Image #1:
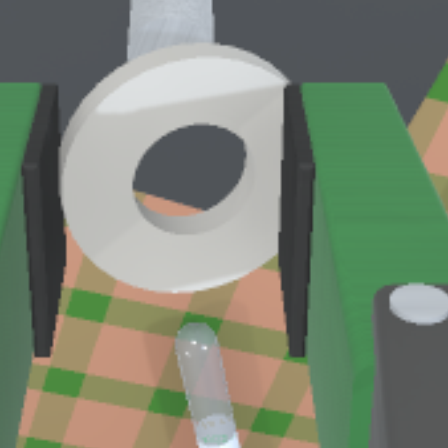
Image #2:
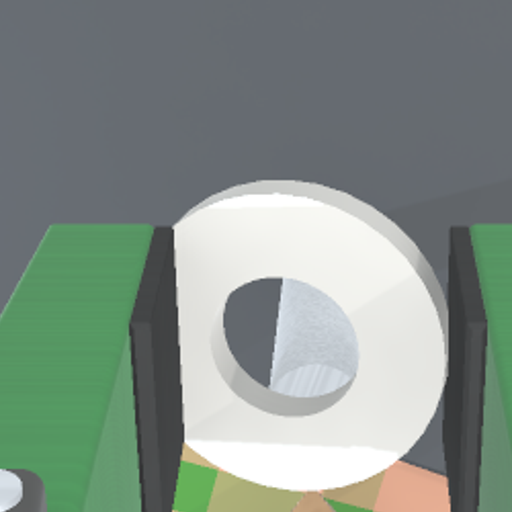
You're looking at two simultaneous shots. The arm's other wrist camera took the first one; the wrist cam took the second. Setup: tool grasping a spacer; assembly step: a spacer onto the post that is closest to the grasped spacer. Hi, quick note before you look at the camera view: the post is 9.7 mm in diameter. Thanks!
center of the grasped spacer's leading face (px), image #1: [186, 163]
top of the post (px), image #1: [170, 55]
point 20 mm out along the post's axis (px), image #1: [167, 164]
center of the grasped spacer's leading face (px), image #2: [295, 330]
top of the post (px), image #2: [315, 411]
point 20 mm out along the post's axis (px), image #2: [313, 488]
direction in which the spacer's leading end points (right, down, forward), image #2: [0.23, -0.41, 0.88]
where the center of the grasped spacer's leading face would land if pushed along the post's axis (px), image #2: [296, 311]
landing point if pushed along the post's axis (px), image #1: [186, 129]
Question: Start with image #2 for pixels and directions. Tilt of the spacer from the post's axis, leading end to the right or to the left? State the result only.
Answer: right
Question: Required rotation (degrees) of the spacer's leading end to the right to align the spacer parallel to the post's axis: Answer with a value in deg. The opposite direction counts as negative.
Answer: -13
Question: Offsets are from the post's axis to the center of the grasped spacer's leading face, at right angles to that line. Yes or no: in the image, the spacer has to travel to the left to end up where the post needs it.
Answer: No
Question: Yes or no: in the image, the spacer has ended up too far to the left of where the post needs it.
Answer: Yes
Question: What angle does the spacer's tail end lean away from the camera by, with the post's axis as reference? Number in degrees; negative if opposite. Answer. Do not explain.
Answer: 9
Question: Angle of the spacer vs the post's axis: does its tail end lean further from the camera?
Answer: yes
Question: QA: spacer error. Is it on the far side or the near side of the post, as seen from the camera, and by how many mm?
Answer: Near side, 10 mm
